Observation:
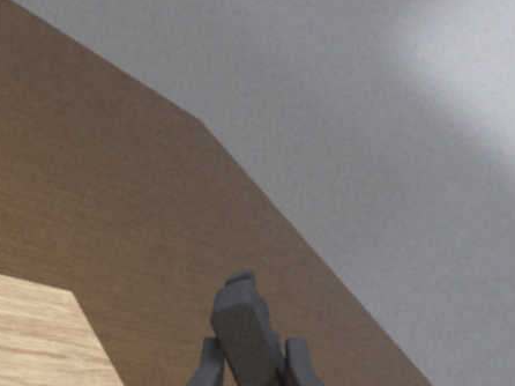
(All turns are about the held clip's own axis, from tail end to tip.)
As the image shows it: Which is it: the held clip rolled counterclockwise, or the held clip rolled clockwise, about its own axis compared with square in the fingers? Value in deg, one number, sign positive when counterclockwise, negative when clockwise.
22.2
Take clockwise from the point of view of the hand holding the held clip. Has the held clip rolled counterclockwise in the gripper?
yes
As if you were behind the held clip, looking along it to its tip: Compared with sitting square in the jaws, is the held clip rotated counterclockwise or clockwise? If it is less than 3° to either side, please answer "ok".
counterclockwise
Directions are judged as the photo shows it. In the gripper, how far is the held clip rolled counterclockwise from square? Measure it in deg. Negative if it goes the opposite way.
22.2
